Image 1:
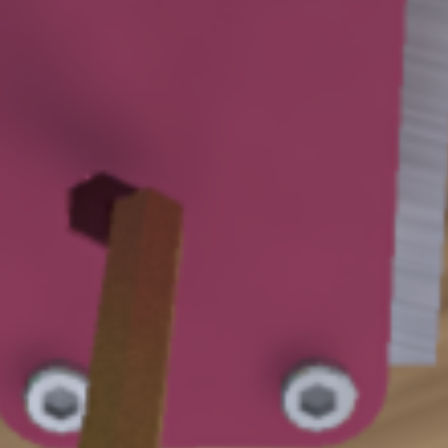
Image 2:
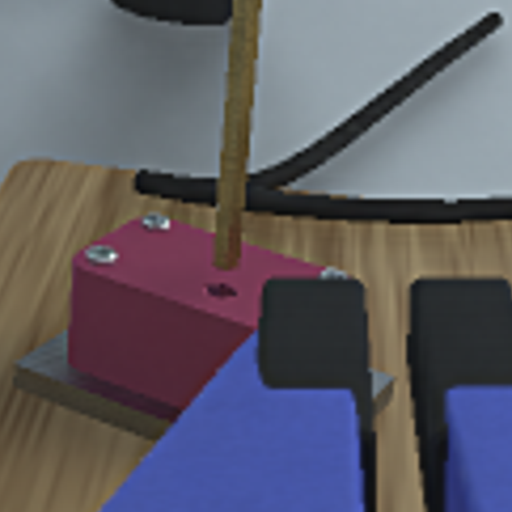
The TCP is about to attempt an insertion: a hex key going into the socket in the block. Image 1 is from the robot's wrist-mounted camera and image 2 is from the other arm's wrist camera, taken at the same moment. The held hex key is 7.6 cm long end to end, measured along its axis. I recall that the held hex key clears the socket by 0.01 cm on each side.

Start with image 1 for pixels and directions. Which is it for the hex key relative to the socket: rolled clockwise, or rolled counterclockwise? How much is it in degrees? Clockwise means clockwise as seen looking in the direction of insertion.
clockwise, 1.2°
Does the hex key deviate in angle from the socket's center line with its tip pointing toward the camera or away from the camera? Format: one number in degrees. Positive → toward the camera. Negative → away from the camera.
0.3
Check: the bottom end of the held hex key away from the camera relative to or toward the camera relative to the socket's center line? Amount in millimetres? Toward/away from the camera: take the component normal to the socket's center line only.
toward, 1.4 mm
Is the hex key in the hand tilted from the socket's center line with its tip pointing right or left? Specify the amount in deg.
right, 2.7°
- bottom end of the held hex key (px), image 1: (148, 219)
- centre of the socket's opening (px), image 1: (103, 210)
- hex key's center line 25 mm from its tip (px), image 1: (124, 405)
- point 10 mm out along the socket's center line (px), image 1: (99, 277)
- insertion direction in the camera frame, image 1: [0.01, -0.66, 0.75]
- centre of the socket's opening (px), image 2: (220, 290)
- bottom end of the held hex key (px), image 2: (225, 264)
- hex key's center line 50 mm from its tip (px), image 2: (246, 14)
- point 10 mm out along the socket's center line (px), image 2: (225, 242)
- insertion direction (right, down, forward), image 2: [-0.11, 0.96, 0.25]
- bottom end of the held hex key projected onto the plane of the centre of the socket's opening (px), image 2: (224, 282)
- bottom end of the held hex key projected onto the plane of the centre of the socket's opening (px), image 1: (149, 195)
